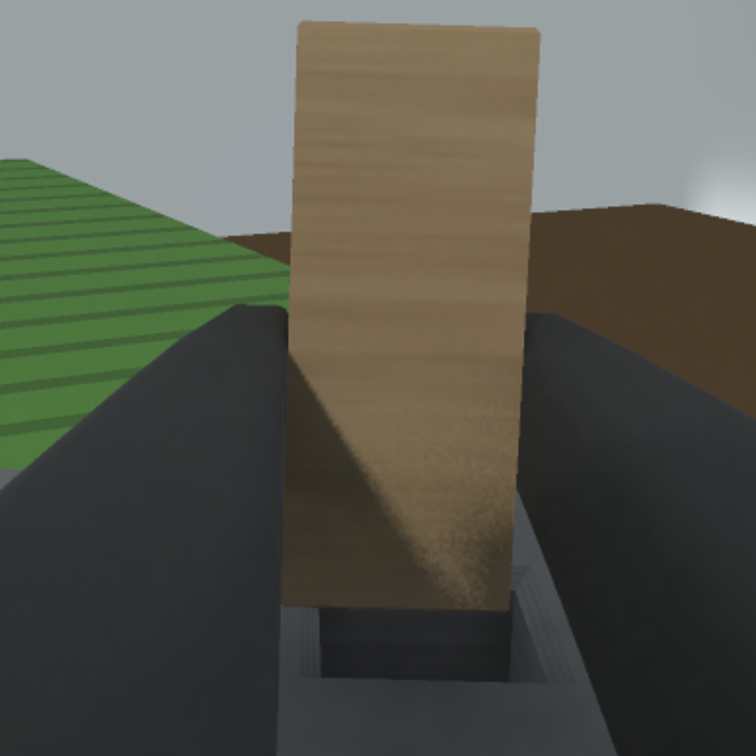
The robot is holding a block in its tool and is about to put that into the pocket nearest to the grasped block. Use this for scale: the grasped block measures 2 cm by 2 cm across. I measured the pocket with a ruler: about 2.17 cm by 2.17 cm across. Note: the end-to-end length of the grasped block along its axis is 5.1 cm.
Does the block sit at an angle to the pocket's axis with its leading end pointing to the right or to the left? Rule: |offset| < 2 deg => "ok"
ok
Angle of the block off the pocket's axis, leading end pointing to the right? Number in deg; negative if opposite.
0
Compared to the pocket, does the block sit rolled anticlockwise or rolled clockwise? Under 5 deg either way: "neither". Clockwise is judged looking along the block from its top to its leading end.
neither
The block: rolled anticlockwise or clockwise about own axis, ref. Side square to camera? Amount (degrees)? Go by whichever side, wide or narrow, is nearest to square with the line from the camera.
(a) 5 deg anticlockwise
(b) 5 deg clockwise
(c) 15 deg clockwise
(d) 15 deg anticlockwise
a
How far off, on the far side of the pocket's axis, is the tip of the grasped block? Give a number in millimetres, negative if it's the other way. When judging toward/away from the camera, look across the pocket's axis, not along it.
-9
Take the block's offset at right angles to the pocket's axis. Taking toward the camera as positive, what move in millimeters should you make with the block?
-9 mm
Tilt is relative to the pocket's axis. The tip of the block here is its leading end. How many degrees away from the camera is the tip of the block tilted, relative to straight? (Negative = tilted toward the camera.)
-2°
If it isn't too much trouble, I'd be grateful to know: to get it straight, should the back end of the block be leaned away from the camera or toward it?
Toward
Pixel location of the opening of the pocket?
x=426, y=616
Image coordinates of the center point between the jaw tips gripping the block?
x=392, y=373
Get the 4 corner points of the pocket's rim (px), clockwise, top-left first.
x=318, y=568, x=515, y=573, x=551, y=673, x=322, y=667
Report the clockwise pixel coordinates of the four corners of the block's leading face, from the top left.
x=286, y=527, x=475, y=532, x=503, y=612, x=285, y=606
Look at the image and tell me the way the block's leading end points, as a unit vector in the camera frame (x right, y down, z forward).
[-0.03, 0.99, 0.15]
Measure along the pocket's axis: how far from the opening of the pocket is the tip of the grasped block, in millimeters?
9 mm
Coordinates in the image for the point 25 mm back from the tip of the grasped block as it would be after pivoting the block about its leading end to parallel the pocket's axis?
x=398, y=310
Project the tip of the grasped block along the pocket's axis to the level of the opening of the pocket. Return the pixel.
x=383, y=657
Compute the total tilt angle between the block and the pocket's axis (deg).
2
